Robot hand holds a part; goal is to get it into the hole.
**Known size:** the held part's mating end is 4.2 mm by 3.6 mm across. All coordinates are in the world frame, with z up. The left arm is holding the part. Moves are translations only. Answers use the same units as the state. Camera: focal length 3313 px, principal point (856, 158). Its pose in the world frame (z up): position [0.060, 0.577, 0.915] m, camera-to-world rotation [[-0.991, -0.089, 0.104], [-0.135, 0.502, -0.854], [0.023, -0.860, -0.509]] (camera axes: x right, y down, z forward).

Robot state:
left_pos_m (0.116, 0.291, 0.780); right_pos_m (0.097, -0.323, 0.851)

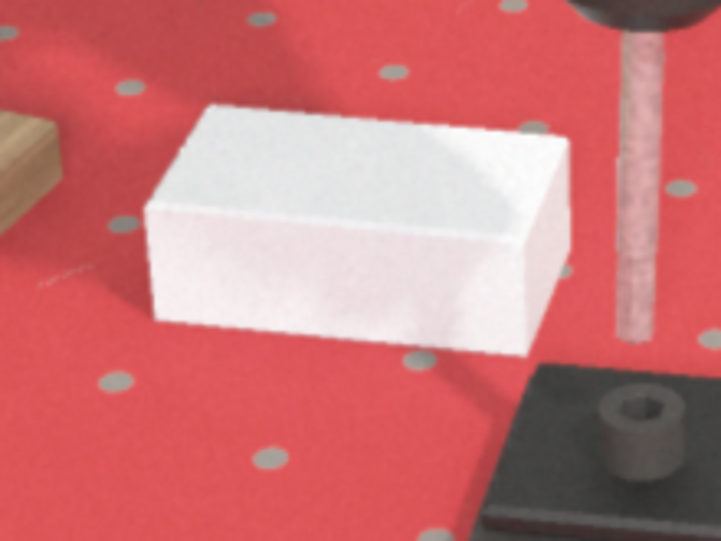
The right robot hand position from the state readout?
(0.097, -0.323, 0.851)

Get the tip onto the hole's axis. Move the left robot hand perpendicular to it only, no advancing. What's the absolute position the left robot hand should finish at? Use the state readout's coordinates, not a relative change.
(0.115, 0.294, 0.780)
